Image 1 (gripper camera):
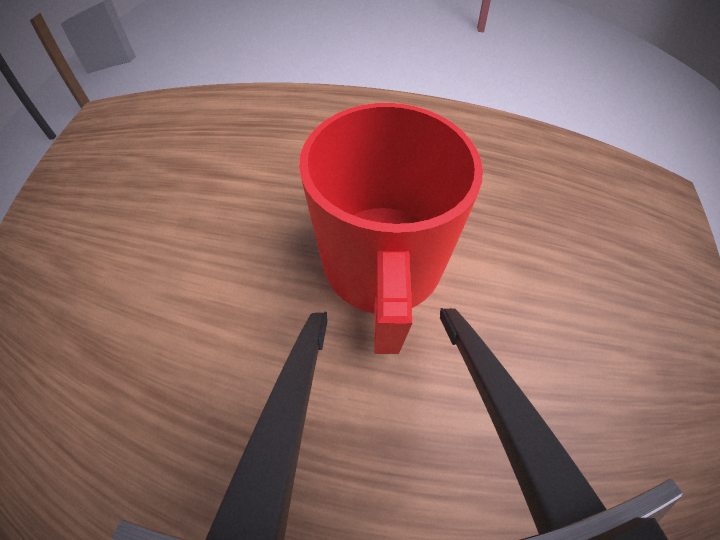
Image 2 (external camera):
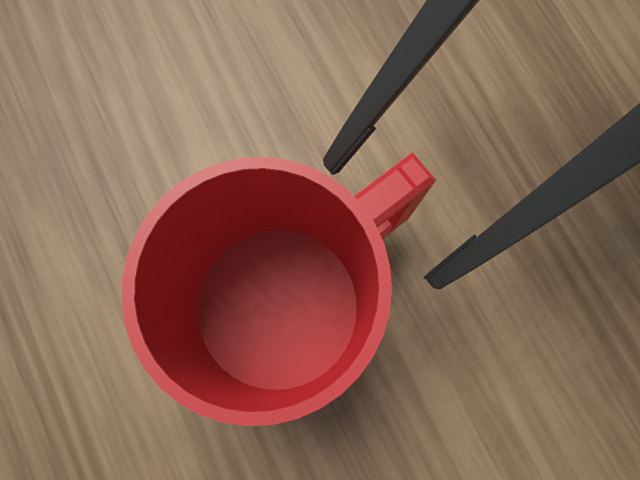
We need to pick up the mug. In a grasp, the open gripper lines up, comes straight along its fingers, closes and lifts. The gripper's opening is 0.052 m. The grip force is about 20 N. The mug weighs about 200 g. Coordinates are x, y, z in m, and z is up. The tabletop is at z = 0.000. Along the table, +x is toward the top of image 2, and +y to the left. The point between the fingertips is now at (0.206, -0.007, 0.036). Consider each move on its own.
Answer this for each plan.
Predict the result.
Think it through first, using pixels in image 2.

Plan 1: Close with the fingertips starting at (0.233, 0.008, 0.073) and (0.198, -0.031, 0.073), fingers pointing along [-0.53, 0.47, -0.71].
Open fingertips: (345, 114) and (471, 218)
Their height above the table: 0.073 m
Way in: clear.
The fingers overlap it by 0.002 m from their tips.
They meet a corner or a slope.
That's too steep for friction to hold.
Answer: It slips out of the fingers as they lift.

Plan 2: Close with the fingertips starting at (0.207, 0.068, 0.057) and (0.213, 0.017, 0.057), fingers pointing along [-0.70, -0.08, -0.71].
Open fingertips: (169, 206) and (319, 189)
Their height above the table: 0.057 m
Way in: clear.
The fingers overlap it by 0.007 m from their tips.
They only catch its edge, so the first finger pushes it aside.
Answer: A finger catches its edge, and pushes it aside.

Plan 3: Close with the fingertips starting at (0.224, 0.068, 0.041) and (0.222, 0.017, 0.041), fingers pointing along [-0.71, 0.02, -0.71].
Open fingertips: (182, 174) and (318, 178)
Their height above the table: 0.041 m
Way in: clear.
Between the pads: nothing. They close 0.010 m short of it.
Answer: The fingers miss it, and close on air.

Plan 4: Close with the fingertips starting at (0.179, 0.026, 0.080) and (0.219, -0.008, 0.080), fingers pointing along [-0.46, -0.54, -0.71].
Open fingertips: (287, 275) and (399, 148)
Their height above the table: 0.080 m
Way in: clear.
The fingers overlap it by 0.010 m from their tips.
Width at the pads: 0.002 m
Once gripped, the pads press on it head-on.
Weight: about 200 g
Center of mass: (284, 290)
The pads can hold that.
Answer: It's held firmly, and lifts cleanly.

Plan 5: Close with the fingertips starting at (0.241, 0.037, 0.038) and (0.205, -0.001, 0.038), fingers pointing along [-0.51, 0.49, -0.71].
Open fingertips: (266, 134) and (363, 223)
Their height above the table: 0.038 m
Way in: a finger hits the mug at (410, 167).
Answer: A finger hits the mug on the way in.

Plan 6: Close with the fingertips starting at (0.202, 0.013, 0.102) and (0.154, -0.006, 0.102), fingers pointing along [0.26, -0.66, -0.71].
Open fingertips: (334, 175) and (414, 367)
Their height above the table: 0.102 m
Way in: clear.
Between the pads: nothing. They close 0.021 m to the side of it.
Answer: The fingers miss it, and close on air.
